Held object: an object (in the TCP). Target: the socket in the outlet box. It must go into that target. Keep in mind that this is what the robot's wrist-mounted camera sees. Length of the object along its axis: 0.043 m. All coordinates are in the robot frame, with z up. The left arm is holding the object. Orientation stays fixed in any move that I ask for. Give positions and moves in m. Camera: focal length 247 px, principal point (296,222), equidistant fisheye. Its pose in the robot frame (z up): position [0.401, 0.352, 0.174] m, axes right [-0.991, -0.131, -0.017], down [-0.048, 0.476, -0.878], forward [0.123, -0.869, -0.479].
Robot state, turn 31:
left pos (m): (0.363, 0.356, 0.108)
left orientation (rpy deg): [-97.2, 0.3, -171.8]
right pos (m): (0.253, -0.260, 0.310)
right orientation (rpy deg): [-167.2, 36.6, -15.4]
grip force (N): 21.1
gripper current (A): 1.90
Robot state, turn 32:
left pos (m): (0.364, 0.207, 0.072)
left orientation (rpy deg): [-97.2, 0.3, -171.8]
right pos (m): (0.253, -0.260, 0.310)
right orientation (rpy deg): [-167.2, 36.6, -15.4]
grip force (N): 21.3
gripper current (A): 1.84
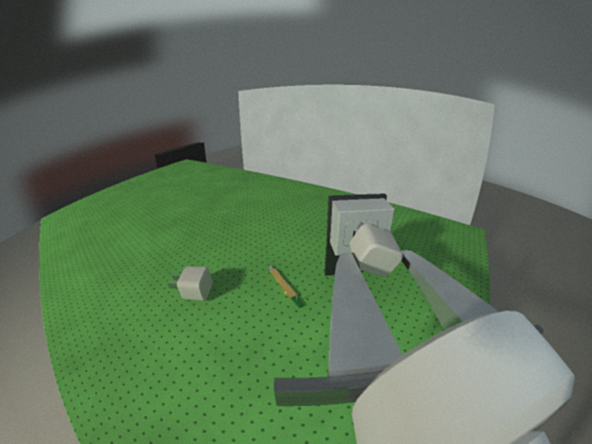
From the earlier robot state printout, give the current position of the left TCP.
(0.364, 0.207, 0.072)

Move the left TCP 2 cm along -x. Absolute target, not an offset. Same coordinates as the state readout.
(0.344, 0.207, 0.072)

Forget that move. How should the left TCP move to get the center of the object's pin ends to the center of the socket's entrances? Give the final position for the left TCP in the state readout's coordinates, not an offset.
(0.366, 0.199, 0.061)
